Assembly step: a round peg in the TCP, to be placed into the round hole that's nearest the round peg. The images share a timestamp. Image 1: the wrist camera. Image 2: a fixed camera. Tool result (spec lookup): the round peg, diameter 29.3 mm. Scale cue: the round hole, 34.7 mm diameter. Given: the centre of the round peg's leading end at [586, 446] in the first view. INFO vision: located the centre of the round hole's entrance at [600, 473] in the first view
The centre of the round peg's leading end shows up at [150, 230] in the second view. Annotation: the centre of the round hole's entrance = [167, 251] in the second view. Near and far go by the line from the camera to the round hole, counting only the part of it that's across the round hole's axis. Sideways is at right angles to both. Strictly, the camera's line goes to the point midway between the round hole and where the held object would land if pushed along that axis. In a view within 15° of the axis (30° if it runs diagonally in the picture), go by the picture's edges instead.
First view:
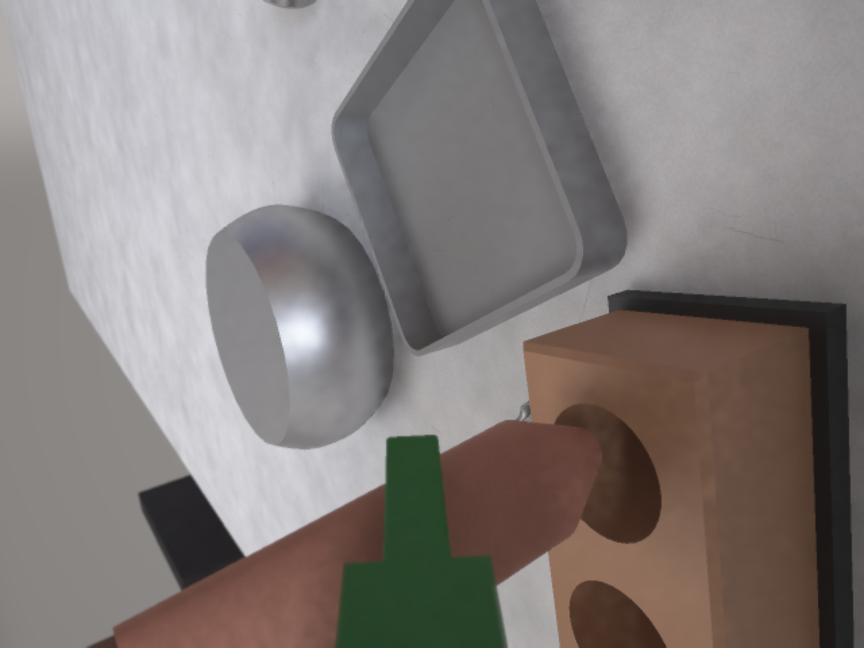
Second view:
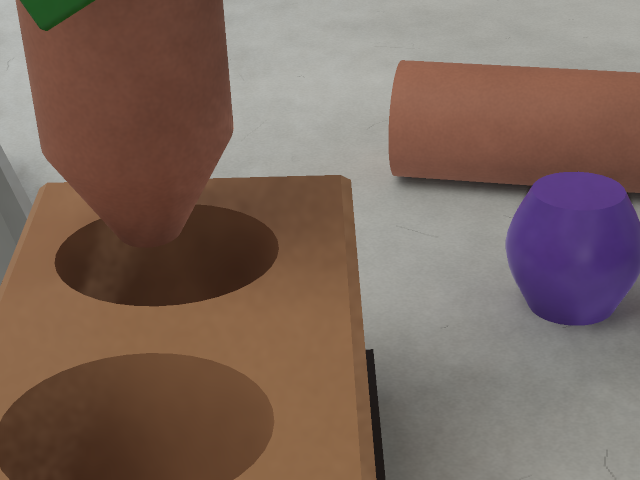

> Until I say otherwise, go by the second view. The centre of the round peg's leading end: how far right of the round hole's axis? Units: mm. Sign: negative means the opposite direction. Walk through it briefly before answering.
Tip at [150, 230], round hole at [167, 251]
Gap along the axis ≈ 0.7 mm
Pushed straight in, it lands at [150, 234]
Its miss has a component of 15.5 px left
Scale that way ≈ 6.4 px/mm
Offset = 15.5 / 6.4 = 2.4 mm
Answer: -2.4

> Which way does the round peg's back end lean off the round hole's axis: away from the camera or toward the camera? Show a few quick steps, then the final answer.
If it were straight, the round peg would be seen about 64° from end-on
It's seen about 58° from end-on
Its back end leans 64 - 58 = 6° toward the camera, so its tip points away from the camera
Answer: toward

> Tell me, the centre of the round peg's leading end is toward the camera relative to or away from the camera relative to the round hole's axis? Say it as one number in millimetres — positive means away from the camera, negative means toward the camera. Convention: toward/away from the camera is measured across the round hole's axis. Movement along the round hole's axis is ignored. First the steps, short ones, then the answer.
The second view: tip at [150, 230], round hole at [167, 251]
The first view: tip at [586, 446], round hole at [600, 473]
Let g be the gap along the axis, d the offset away from the second view's camera, and s the offset to the right in the second view
s ≈ -2.4 mm
In the second view it looks 3.6 mm out along the axis: 0.89 g + 0.45 d = 3.6
In the first view it looks -6.9 mm across the axis (down is positive): -0.89 d + 0.45 s = -6.9
Solving: g = 0.7 mm, d = 6.5 mm
Answer: 6.5

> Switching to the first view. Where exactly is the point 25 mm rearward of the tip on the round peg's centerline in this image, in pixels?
[507, 494]

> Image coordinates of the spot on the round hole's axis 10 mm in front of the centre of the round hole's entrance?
[571, 488]

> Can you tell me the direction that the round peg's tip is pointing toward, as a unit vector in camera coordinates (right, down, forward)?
[0.81, -0.33, 0.48]

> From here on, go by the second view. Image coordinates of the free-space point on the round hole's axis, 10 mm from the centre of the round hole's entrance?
[162, 193]

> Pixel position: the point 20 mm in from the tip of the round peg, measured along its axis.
[135, 118]

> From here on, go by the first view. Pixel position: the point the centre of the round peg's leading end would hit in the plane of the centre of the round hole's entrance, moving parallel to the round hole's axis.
[588, 445]
